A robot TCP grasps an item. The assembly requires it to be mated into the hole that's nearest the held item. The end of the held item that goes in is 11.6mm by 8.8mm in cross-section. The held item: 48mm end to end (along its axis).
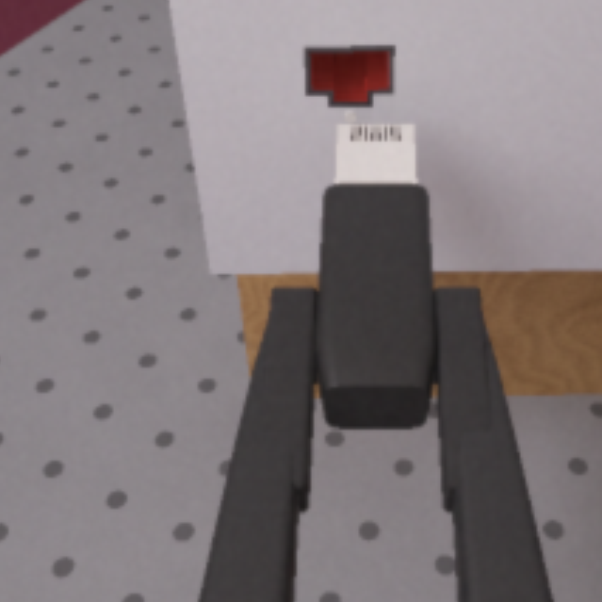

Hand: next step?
Swing the item's tail end 6° nearer to the camera, pivoting on its leading end. Shift the item 3.8 mm to the left and 9.1 mm nearer to the camera. Then slide it straight in.
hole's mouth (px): [349, 70]
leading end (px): [375, 139]
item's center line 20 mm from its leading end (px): [375, 234]
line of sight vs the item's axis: 42°
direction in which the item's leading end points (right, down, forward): [0.00, -0.72, 0.69]
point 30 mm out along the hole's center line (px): [349, 195]
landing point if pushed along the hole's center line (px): [375, 119]
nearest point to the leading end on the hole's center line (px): [349, 90]
